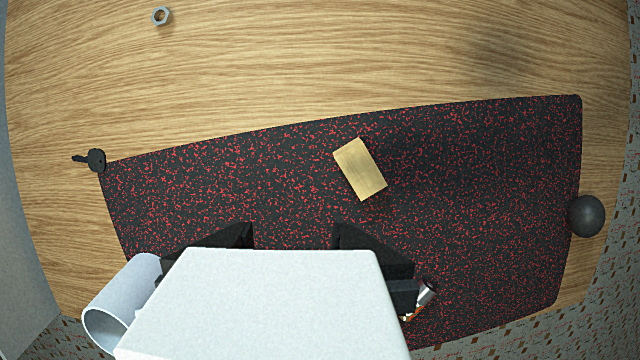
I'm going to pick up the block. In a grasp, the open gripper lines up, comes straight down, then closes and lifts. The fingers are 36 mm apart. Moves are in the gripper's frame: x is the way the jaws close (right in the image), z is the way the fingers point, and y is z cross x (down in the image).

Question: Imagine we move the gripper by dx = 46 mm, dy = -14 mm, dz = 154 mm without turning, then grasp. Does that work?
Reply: No.
